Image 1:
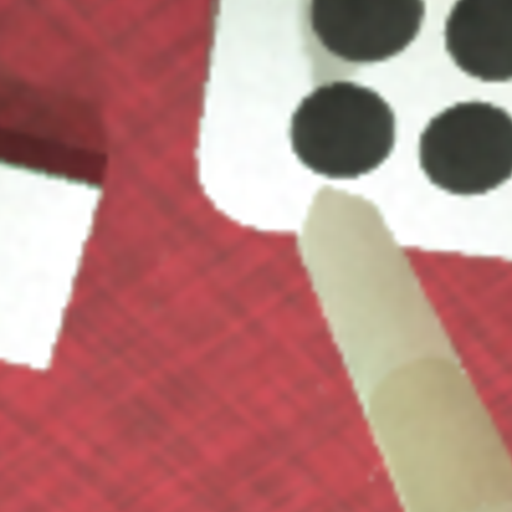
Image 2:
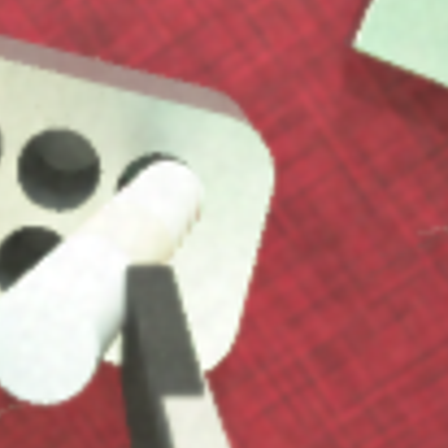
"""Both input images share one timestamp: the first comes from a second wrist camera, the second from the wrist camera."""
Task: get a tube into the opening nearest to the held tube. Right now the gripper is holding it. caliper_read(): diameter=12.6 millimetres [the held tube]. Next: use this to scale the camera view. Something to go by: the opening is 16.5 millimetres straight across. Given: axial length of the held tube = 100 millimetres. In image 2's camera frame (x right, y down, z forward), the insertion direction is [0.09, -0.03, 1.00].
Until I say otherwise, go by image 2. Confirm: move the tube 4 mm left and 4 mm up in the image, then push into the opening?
Not yet. That move goes the wrong way. Swing the tube's back end 11° right, pivoting on its tip. Shift the tube 4 mm left and 4 mm down in the image. Then push it straight in.
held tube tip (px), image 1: (324, 193)
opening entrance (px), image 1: (343, 131)
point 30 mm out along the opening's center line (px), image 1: (354, 236)
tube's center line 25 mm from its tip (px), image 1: (367, 287)
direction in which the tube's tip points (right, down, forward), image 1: [-0.28, -0.46, 0.84]
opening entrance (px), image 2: (158, 195)
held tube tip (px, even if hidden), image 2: (178, 186)
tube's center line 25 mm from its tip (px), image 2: (156, 212)
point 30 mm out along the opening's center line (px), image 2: (161, 230)
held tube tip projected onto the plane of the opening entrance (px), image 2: (176, 175)
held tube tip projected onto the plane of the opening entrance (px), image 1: (321, 156)
